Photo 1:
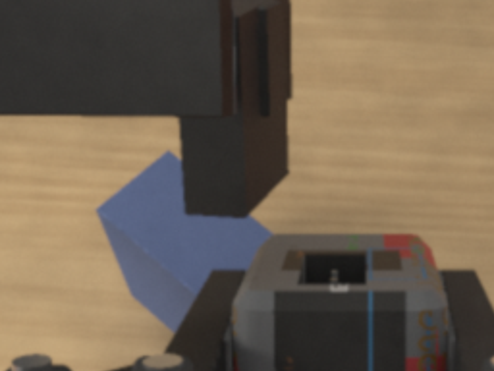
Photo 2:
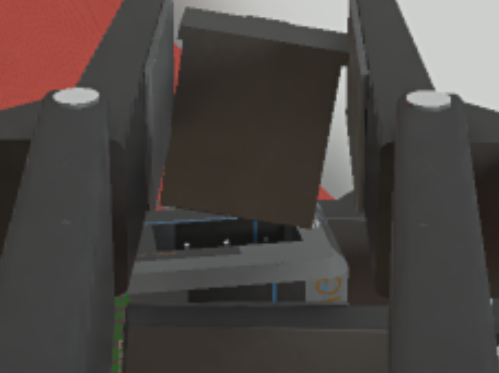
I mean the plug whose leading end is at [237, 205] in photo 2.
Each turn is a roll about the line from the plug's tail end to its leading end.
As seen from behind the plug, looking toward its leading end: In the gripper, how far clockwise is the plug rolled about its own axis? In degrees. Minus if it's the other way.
2

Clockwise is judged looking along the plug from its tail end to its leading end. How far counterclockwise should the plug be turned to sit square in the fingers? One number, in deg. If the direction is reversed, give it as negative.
2

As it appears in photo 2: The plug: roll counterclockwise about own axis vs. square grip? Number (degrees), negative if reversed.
-2
